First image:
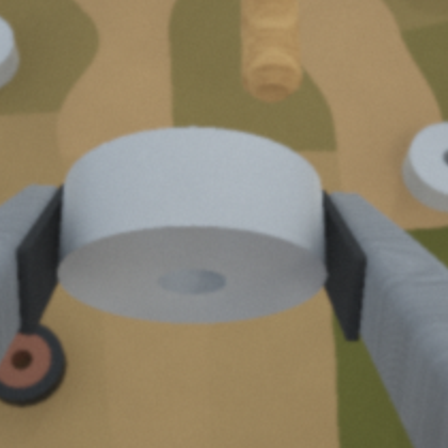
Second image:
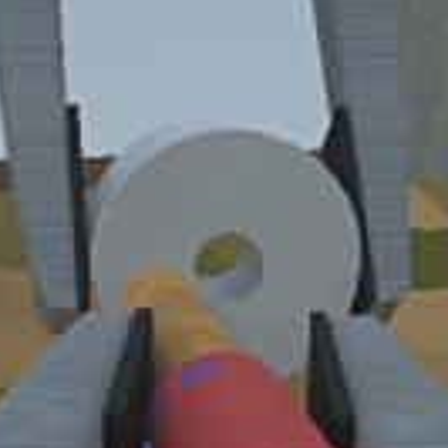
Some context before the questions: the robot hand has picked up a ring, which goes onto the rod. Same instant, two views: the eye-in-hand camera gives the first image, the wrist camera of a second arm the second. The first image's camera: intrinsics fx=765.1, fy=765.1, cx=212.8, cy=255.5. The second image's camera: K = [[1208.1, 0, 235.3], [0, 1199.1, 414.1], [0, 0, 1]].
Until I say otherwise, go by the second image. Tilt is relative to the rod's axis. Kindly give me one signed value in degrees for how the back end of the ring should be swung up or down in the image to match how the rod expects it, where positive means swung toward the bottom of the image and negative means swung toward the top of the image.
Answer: +2°

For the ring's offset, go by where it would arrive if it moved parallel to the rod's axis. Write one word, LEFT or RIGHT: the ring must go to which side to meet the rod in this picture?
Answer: LEFT
